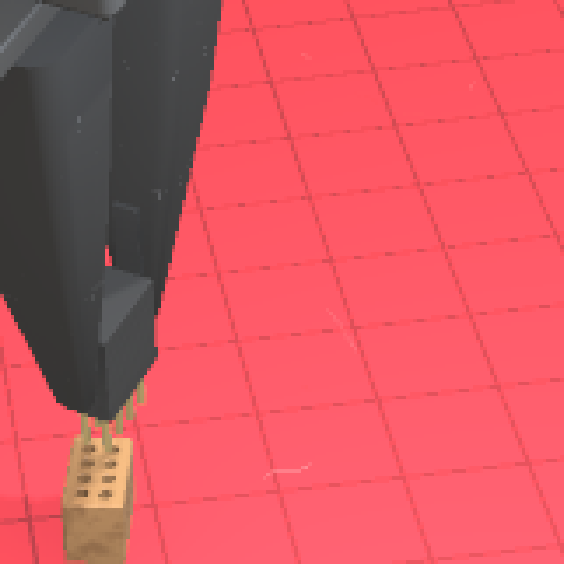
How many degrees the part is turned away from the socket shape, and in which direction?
23° clockwise
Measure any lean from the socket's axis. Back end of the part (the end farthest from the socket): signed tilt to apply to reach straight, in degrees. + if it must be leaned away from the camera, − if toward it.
7°
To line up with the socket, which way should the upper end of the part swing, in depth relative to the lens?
Away from the lens
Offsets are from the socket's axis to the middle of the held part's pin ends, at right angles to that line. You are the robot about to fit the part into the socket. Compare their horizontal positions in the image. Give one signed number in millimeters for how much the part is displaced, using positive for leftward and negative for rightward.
-4.2 mm
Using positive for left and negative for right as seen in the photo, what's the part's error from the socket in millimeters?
-4.2 mm
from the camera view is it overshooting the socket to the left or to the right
to the right
